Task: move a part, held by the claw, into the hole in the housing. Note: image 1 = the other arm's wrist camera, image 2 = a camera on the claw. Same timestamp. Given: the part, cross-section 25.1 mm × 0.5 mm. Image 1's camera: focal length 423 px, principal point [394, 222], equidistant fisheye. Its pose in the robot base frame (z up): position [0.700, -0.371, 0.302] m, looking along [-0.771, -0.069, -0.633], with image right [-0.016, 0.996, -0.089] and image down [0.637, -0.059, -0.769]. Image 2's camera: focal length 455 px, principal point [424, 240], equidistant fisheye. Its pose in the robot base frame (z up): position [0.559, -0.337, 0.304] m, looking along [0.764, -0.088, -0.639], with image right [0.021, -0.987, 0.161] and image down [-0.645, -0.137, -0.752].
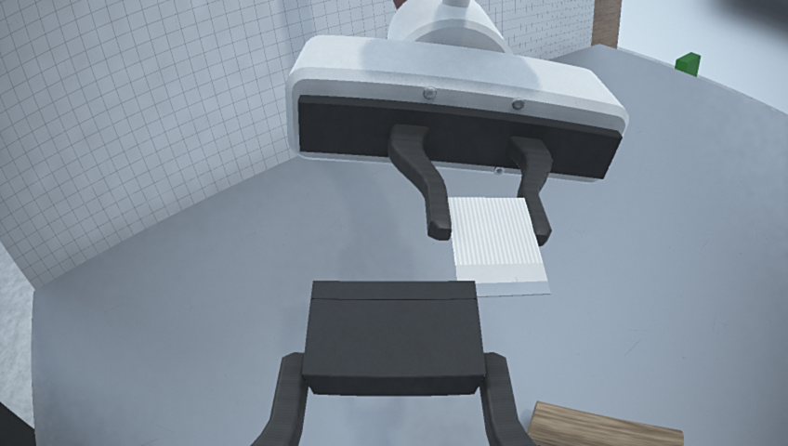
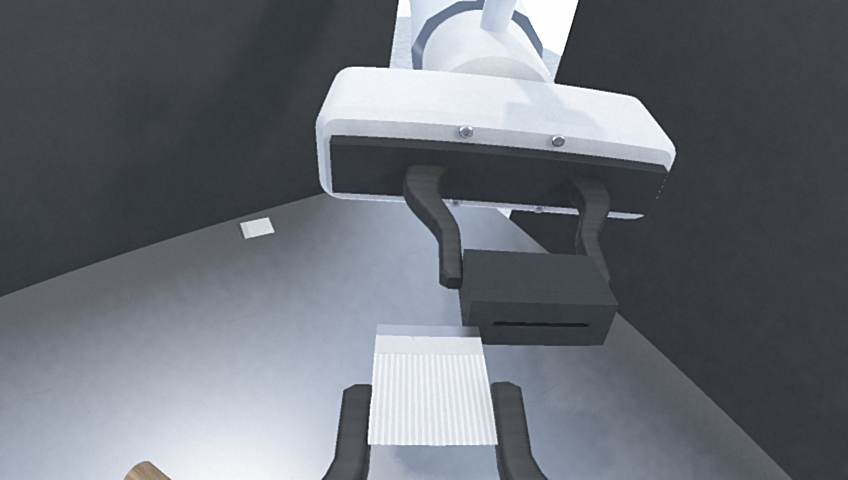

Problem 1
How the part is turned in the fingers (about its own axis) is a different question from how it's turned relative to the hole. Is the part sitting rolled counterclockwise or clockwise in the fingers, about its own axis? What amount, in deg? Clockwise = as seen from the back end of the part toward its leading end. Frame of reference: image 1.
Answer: clockwise, 4°
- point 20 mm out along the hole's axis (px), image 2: [561, 383]
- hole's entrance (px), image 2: [542, 325]
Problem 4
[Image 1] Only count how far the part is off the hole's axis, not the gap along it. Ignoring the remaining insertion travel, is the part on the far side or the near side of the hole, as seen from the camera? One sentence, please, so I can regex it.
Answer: It is on the far side.
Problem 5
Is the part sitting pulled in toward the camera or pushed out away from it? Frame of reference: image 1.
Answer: Pushed out away from the camera, 5.9 mm.
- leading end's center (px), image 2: [428, 326]
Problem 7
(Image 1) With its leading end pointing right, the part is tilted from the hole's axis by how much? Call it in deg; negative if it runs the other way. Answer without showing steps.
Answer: 1
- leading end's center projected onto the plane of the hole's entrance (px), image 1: [506, 297]
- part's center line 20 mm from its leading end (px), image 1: [494, 235]
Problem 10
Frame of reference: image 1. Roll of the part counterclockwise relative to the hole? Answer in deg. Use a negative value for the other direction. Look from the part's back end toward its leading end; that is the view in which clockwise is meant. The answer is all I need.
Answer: 1
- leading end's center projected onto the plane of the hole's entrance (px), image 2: [428, 325]
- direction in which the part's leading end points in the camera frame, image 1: [0.02, 0.76, -0.65]
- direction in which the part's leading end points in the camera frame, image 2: [-0.03, -0.51, 0.86]
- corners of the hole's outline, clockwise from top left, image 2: [493, 322], [589, 324], [588, 327], [493, 326]
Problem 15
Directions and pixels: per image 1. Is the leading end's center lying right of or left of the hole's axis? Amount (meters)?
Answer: right, 0.0286 m
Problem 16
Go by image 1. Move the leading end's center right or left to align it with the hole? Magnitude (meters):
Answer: left, 0.0286 m
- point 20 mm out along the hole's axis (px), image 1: [393, 234]
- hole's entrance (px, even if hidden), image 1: [393, 296]
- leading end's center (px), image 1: [506, 295]
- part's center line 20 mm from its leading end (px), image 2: [431, 387]
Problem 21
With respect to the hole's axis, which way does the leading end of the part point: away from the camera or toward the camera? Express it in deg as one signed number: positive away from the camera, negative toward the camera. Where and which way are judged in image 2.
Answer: 0
